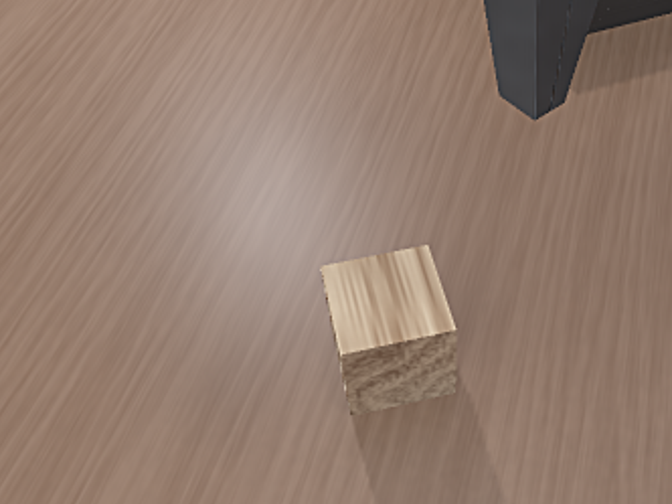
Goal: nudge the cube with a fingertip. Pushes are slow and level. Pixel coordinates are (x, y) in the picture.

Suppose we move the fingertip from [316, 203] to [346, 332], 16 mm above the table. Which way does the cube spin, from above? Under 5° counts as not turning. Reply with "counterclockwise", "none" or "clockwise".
counterclockwise
